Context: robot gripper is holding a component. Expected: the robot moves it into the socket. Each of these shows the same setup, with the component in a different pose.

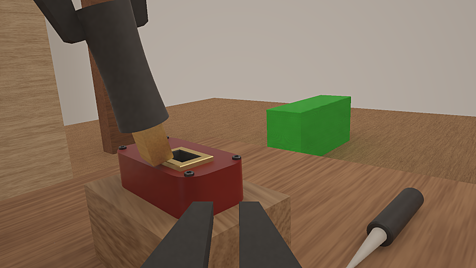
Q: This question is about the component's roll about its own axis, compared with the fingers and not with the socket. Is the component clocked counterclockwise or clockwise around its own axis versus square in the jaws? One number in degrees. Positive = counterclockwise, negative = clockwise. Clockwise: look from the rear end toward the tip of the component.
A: -10

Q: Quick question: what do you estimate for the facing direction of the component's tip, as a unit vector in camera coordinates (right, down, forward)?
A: [0.24, 0.91, 0.34]

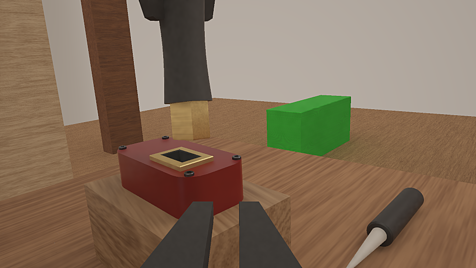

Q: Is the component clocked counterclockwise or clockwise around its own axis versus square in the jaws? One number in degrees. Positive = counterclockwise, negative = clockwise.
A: 0

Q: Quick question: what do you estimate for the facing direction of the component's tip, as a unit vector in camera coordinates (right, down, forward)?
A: [0.07, 1.00, 0.06]

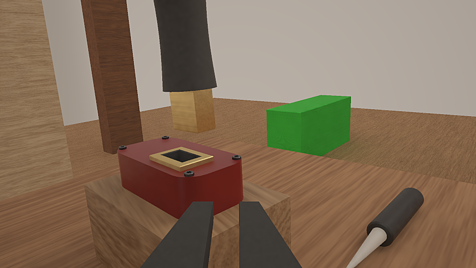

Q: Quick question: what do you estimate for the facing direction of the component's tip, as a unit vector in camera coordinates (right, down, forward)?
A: [0.08, 0.97, 0.23]

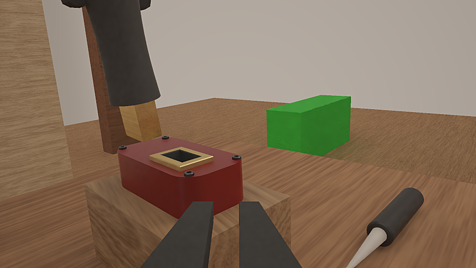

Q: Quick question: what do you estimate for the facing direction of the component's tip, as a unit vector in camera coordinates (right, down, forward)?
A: [0.12, 0.93, 0.34]

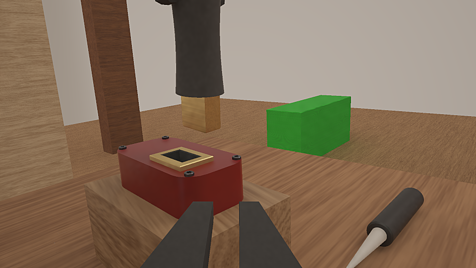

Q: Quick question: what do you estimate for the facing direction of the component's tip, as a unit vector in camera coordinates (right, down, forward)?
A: [0.01, 0.95, 0.32]

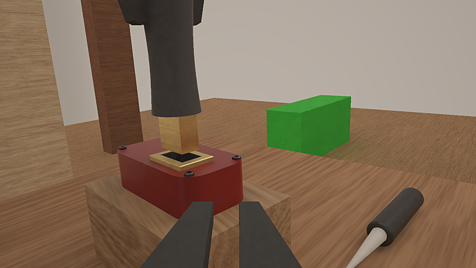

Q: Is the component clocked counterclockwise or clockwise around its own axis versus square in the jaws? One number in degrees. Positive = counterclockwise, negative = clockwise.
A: 0

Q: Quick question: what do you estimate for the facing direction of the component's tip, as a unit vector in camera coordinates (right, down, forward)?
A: [0.05, 0.97, 0.24]

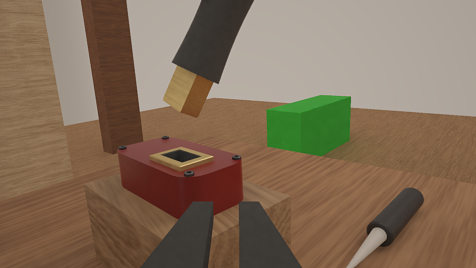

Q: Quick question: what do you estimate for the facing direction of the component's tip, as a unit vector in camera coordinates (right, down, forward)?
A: [-0.42, 0.90, 0.13]

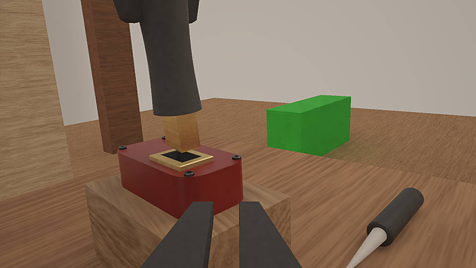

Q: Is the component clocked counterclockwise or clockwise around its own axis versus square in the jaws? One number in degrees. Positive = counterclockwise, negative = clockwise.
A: -9

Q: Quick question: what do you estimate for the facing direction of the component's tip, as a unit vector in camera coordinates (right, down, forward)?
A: [0.10, 0.96, 0.28]
